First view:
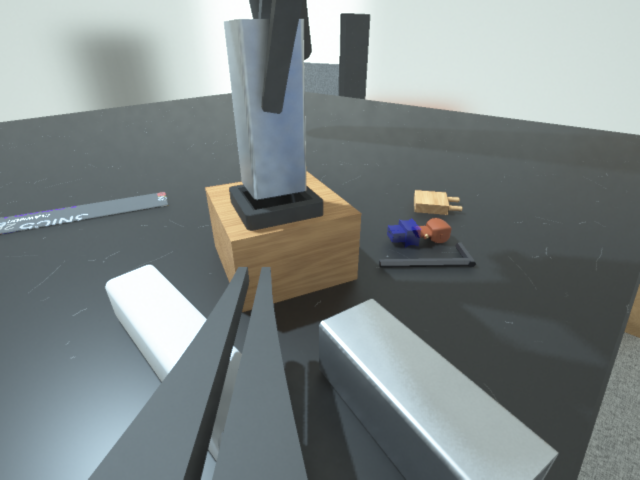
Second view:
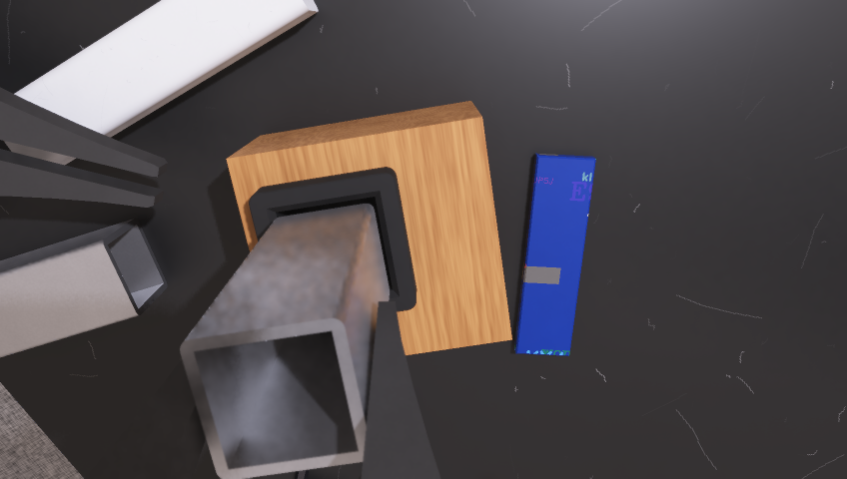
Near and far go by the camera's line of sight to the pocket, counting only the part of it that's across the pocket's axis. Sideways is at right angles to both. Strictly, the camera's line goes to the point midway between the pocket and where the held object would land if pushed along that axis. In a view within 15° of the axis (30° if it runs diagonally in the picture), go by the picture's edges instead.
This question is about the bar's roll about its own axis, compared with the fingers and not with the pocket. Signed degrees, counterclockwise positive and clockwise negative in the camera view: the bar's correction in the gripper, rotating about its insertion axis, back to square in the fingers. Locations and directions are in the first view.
-9°

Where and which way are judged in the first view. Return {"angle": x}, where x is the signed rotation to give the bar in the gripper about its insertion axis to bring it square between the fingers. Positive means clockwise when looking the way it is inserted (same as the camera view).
{"angle": 9}

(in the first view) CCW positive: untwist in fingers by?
-9°
